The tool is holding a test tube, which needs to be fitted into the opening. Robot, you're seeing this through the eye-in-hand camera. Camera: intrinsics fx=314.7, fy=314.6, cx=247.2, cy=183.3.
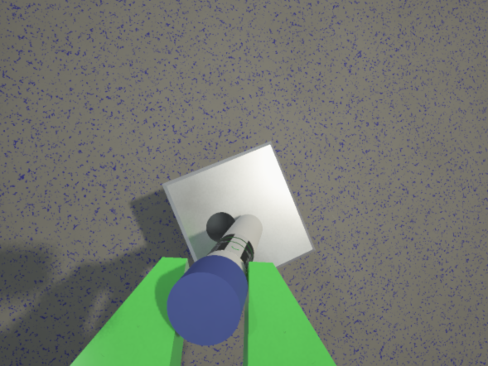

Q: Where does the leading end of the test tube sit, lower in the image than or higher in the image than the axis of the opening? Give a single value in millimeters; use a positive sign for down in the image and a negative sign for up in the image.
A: 0.3

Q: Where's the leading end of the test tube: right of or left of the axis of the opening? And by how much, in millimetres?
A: 14.3 mm right

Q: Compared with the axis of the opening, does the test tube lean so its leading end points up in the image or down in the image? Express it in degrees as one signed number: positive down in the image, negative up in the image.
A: -7

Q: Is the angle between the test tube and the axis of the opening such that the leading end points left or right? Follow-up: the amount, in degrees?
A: 17° right

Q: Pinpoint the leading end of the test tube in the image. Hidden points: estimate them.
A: [248, 228]

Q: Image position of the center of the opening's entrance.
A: [221, 227]

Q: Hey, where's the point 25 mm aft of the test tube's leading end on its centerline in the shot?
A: [242, 239]

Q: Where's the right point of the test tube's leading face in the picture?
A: [261, 228]

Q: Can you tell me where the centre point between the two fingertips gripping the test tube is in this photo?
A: [218, 268]

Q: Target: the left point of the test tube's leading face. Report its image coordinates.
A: [235, 227]

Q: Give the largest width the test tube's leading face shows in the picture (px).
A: 26

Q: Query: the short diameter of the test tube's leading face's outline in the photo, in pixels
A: 25

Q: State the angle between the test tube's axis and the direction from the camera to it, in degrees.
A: 14

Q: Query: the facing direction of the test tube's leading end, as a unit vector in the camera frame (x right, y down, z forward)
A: [0.12, -0.07, 0.99]

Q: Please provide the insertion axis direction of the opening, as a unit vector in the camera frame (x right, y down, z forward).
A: [-0.17, 0.05, 0.98]

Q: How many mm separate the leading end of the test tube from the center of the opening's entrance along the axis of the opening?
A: Hard to tell from nearly end-on: probably 0 to 19 mm. A look from the side would help.

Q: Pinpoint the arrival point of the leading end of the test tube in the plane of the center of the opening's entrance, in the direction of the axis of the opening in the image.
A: [247, 227]

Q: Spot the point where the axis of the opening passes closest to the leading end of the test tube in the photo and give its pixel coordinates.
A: [221, 227]
